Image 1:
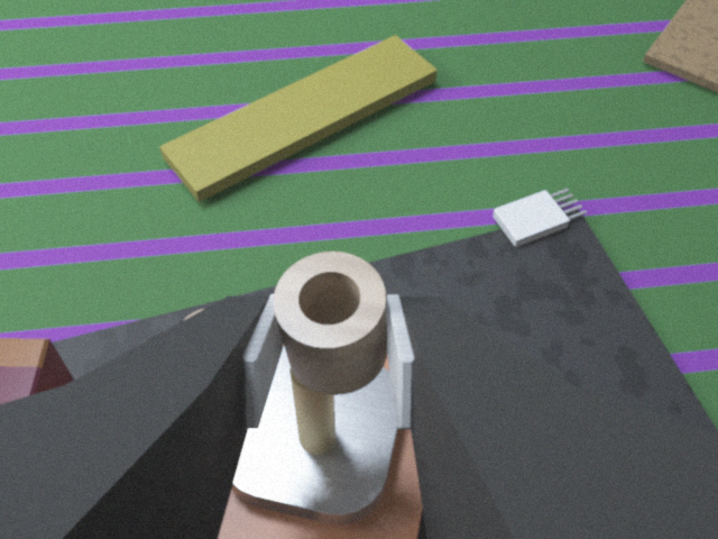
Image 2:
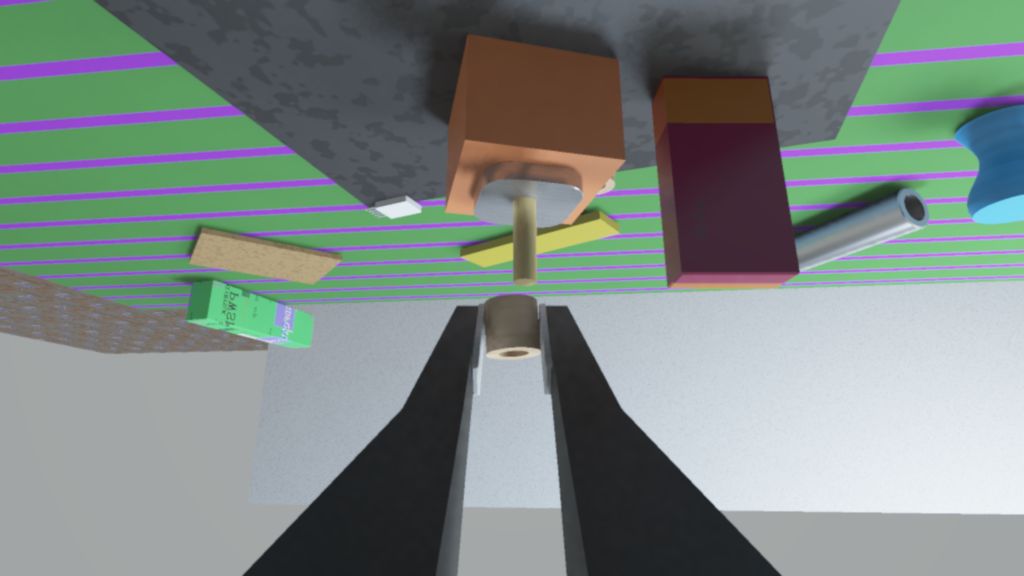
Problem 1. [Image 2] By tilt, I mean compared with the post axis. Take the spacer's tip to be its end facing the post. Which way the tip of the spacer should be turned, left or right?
It should be turned to the right.

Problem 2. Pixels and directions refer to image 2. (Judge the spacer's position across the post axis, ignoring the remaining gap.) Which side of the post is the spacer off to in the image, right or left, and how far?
Left, 5 mm

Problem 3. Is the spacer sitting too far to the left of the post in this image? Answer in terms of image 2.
Yes

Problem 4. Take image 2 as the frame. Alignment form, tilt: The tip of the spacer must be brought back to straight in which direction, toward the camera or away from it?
The tip must be brought back 2.3° toward the camera.

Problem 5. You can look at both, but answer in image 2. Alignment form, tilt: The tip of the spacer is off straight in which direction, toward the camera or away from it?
The tip is off straight by 2.3° away from the camera.

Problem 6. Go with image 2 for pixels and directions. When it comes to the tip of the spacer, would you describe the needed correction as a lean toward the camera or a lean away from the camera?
Toward
